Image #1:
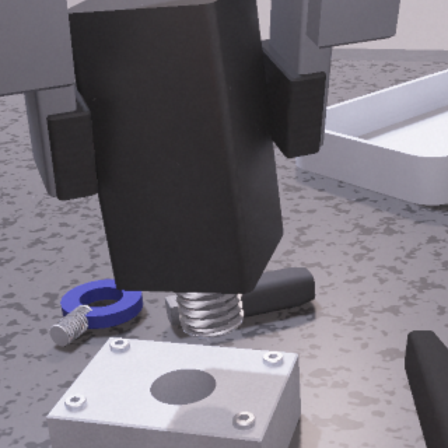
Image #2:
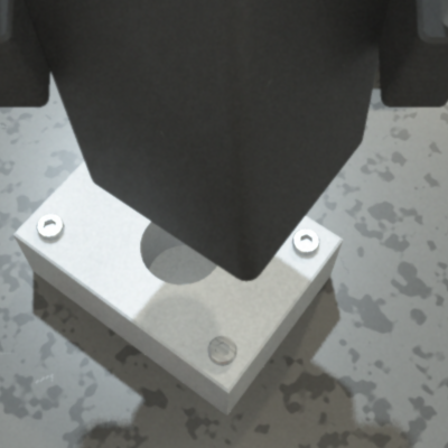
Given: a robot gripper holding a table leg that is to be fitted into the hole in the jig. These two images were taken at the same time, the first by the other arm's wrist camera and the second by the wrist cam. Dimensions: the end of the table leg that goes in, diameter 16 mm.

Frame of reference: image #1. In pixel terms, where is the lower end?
(212, 322)
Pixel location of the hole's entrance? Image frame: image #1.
(183, 386)
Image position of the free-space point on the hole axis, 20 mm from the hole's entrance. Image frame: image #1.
(175, 316)
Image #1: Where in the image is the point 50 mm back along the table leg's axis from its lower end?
(182, 128)
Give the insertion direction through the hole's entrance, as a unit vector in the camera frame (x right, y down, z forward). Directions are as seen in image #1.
[0.06, 0.89, 0.45]
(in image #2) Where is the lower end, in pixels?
(230, 205)
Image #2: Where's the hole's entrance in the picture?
(181, 246)
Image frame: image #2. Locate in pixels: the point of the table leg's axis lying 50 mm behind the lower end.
(216, 17)
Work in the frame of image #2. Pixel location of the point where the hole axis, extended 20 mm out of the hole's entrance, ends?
(177, 198)
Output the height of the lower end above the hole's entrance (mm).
15 mm
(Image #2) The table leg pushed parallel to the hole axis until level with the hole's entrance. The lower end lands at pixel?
(229, 241)
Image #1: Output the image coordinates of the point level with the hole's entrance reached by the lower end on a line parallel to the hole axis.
(217, 374)
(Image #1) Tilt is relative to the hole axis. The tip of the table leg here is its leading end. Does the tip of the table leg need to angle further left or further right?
Further left
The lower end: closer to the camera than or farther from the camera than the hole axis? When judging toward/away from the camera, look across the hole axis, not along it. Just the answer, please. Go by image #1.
farther
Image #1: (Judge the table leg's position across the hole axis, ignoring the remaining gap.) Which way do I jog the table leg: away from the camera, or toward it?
toward
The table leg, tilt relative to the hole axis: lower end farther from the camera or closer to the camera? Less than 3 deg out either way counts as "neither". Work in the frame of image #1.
neither
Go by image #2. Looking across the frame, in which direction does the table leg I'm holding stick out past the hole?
To the right.
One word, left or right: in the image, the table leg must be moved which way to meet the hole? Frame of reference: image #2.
left
